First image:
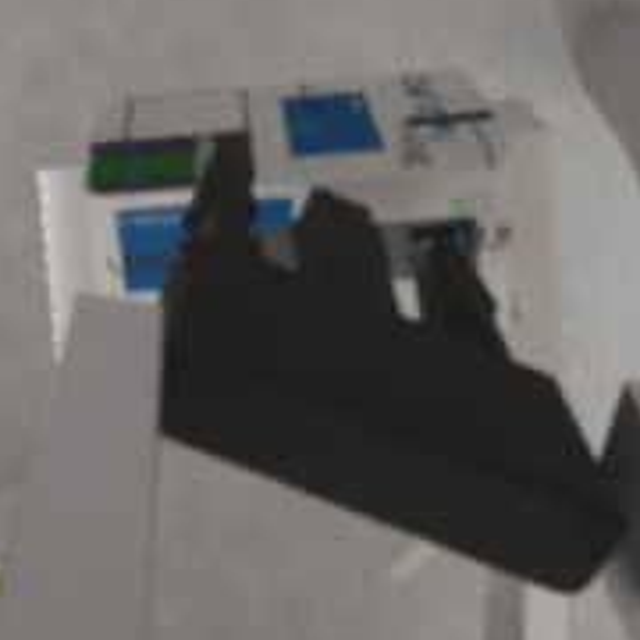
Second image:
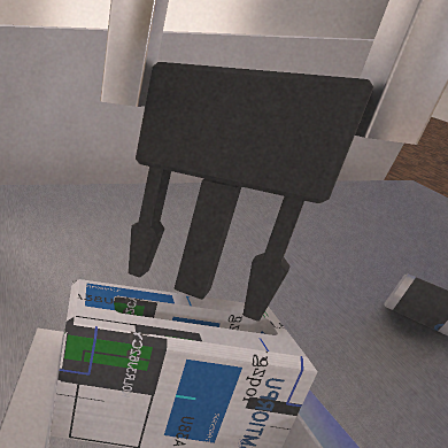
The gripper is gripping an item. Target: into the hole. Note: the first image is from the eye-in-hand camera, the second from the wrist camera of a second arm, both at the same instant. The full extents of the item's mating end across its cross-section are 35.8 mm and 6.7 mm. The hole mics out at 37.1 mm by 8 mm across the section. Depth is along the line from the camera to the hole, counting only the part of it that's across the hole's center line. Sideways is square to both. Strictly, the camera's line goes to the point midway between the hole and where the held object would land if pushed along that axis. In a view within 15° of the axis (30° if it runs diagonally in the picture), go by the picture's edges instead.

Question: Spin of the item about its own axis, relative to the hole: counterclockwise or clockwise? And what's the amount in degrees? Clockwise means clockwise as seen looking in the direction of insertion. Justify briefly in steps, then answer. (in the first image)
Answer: Across its leading end, its midline runs from [204, 167] to [451, 268]
Matched to the hole, that would run from [193, 228] to [467, 207]
So it's rolled about 29° clockwise
Final answer: Clockwise, 29°
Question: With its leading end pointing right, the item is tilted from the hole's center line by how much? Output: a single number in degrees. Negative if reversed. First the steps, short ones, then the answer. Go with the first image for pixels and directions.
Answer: Leading end at [328, 218]
30 mm back along its center line: [360, 353]
If it were straight, that would be at [360, 353]
The difference has a component of 0.0 px right
At about 10.56 px/mm, that's 0.0 / 10.56 = 0.0 mm
Its rear end leans asin(0.0 / 30) = 0° that way
Final answer: 0
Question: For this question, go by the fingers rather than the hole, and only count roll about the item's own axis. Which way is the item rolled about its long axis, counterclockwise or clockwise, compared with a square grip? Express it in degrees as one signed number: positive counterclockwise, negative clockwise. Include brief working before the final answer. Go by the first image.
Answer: Across its leading end, its midline runs from [204, 167] to [451, 268]
Square in the fingers, that would run from [194, 197] to [463, 239]
So it's rolled about 15° clockwise
Final answer: -15
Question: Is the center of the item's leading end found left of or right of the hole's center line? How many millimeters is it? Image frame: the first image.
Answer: Right, 1.3 mm
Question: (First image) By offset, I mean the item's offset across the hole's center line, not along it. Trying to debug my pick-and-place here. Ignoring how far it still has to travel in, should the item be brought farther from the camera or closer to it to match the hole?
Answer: Farther
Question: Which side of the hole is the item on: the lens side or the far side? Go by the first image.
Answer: the lens side
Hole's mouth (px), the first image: [326, 256]
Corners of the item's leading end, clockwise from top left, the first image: [216, 143], [464, 245], [438, 291], [193, 191]
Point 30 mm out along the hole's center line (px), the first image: [356, 395]
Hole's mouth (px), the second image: [192, 314]
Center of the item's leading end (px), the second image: [192, 290]
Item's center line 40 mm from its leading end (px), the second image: [240, 119]
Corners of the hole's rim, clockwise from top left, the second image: [113, 295], [266, 317], [280, 336], [114, 312]
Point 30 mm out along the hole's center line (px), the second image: [229, 188]
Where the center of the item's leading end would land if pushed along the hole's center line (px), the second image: [189, 301]
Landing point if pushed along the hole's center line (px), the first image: [326, 207]
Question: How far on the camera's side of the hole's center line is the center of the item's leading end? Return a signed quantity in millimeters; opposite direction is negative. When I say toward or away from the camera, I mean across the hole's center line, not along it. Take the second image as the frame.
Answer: -6.4
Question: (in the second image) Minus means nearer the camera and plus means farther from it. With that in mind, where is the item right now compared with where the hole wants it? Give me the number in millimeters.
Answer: +6.4 mm
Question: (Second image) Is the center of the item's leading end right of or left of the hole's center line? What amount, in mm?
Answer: Left, 1.7 mm
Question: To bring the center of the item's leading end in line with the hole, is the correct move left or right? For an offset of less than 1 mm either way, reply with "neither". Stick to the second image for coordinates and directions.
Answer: Right
